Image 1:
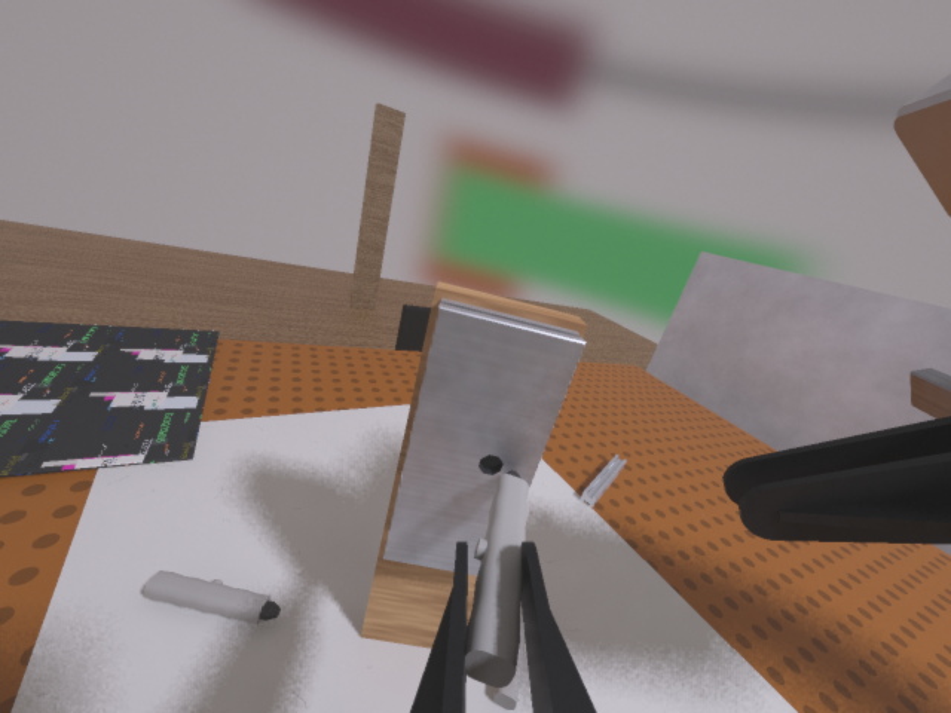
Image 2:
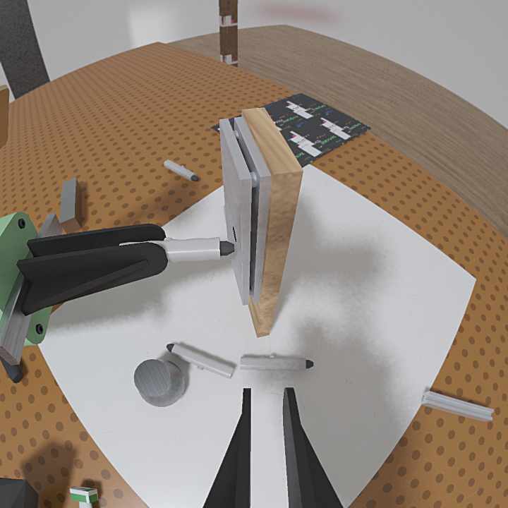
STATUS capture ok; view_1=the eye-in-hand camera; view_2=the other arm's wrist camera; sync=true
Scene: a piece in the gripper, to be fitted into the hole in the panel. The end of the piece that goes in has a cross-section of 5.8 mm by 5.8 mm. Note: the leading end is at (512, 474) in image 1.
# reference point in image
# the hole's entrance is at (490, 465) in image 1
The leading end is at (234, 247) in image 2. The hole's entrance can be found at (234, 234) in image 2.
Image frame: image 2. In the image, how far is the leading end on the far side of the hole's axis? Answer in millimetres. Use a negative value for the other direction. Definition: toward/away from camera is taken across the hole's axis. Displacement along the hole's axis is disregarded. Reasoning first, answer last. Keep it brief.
Image 2: leading end at (234, 247), hole at (234, 234)
Image 1: leading end at (512, 474), hole at (490, 465)
Let g be the gap along the axis, d the offset away from image 2's camera, and s the offset downward in image 2
s ≈ 5.6 mm
In image 2 it looks 1.1 mm out along the axis: 0.99 g + 0.11 d = 1.1
In image 1 it looks 6.1 mm across the axis (right is positive): -0.82 d + 0.58 s = 6.1
Solving: g = 1.5 mm, d = -3.5 mm
So: -3.5
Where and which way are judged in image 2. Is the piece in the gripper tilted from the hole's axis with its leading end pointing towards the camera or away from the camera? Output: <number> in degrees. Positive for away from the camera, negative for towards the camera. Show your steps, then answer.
If it were straight, the piece would be seen about 84° from end-on
It's seen about 90° from end-on
Its back end leans 90 - 84 = 6° away from the camera, so its leading end points towards the camera
So: -6
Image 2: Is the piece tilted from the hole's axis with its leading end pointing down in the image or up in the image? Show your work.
Leading end at (234, 247)
20 mm back along its center line: (186, 250)
If it were straight, that would be at (186, 257)
The difference has a component of 6.9 px up in the image
At about 2.41 px/mm, that's 6.9 / 2.41 = 2.9 mm
Its back end leans asin(2.9 / 20) = 8° that way, so its leading end points down in the image
So: Down
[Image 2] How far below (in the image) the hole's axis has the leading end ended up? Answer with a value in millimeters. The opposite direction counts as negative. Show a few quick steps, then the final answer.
Leading end at (234, 247), hole at (234, 234)
Gap along the axis ≈ 1.5 mm
Pushed straight in, it lands at (237, 247)
Its miss has a component of 13.3 px down in the image
Scale that way ≈ 2.37 px/mm
Offset = 13.3 / 2.37 = 5.6 mm
So: 5.6
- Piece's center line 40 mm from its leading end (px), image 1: (495, 610)
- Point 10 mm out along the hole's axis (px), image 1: (492, 489)
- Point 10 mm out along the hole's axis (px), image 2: (211, 238)
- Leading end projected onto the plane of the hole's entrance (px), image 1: (512, 471)
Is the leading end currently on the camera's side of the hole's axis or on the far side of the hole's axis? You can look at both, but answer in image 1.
Far side
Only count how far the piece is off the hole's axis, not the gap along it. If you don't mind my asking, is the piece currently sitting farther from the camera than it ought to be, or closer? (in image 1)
farther
